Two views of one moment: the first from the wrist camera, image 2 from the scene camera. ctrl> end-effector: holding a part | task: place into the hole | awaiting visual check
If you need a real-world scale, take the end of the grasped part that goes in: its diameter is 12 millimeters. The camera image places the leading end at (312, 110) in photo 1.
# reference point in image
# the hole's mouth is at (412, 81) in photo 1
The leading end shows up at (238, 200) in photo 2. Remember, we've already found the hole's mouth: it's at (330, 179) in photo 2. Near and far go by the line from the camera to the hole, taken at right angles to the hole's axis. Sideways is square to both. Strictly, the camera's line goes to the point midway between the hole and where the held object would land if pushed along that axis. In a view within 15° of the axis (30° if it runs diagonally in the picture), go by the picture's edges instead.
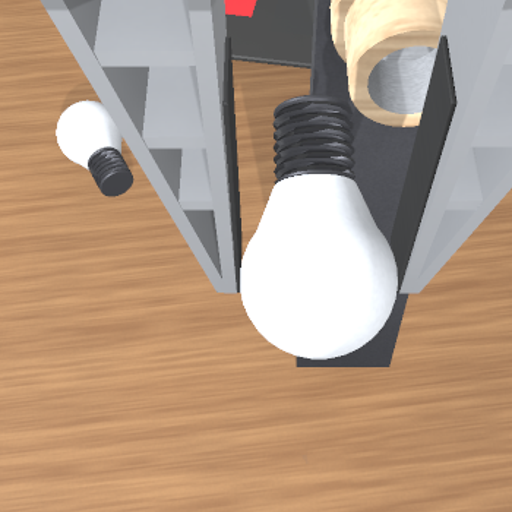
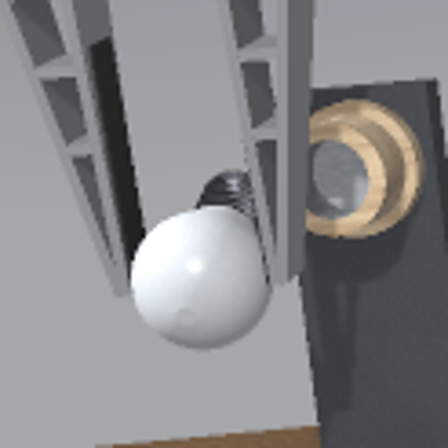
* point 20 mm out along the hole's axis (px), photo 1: (427, 184)
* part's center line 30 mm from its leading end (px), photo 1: (319, 310)
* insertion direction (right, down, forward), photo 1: [0.01, -0.82, 0.57]
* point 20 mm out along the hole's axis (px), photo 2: (294, 195)
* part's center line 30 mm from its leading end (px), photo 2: (196, 294)
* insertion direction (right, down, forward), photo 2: [0.10, -0.21, 0.97]
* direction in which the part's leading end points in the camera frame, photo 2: [0.04, -0.57, 0.82]
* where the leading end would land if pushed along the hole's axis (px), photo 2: (245, 196)
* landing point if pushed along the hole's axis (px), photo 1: (311, 90)
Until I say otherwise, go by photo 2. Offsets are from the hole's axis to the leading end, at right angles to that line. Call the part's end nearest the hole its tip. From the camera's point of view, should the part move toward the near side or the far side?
Toward the near side.
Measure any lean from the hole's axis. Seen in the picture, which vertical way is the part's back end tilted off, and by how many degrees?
Down, 21.9°
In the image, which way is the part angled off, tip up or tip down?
Tip up
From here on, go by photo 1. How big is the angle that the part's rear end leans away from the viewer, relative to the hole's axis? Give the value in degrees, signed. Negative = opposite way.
22.5
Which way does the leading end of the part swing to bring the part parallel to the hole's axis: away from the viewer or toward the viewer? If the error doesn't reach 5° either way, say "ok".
away
